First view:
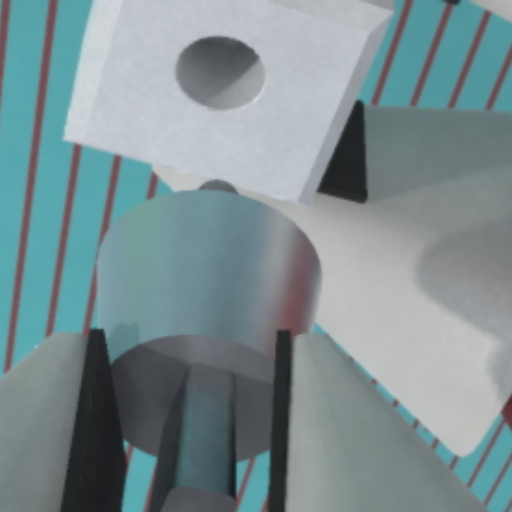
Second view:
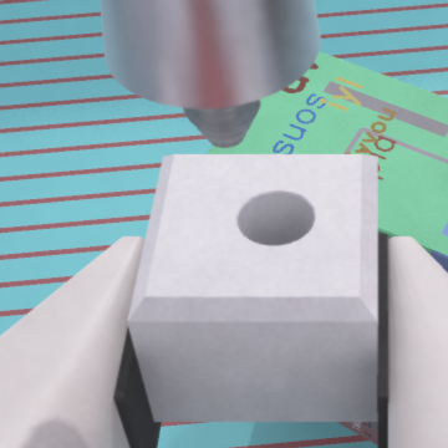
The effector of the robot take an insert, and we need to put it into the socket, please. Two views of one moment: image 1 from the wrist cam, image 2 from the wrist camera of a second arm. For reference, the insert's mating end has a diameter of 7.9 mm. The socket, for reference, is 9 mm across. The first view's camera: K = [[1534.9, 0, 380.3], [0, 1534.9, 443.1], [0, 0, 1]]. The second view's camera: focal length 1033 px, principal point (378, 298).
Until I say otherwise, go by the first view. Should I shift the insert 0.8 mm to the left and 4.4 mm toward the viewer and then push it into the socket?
Yes. It's already straight, so go ahead.

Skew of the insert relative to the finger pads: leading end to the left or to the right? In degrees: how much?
0 degrees
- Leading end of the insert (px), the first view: (217, 194)
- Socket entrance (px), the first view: (220, 74)
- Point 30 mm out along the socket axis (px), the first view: (200, 280)
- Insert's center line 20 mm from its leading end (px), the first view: (204, 341)
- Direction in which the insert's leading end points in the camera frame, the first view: [-0.01, -0.76, 0.65]
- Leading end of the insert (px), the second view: (226, 136)
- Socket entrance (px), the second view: (276, 217)
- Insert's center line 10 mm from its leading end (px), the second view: (215, 56)
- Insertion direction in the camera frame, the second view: [0.00, 0.67, 0.74]
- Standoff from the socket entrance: 13.2 mm
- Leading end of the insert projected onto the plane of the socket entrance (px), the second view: (238, 227)
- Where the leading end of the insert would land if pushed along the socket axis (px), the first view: (225, 110)
